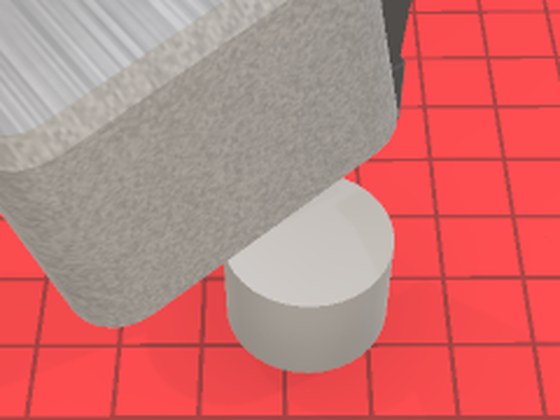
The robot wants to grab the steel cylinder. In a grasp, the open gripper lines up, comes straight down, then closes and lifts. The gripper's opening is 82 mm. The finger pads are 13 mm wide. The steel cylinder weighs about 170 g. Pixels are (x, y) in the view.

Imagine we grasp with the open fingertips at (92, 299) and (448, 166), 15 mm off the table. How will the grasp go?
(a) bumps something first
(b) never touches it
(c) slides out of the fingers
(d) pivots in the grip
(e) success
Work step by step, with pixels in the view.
Way in: clear.
The fingers overlap it by 9 mm from their tips.
Width at the pads: 32 mm
Once gripped, the pads press on it about 10° from head-on.
Weight: about 170 g
Center of mass: (307, 272), 11 mm horizontally from the middle of where it's gripped
The pads can hold that.
Answer: e
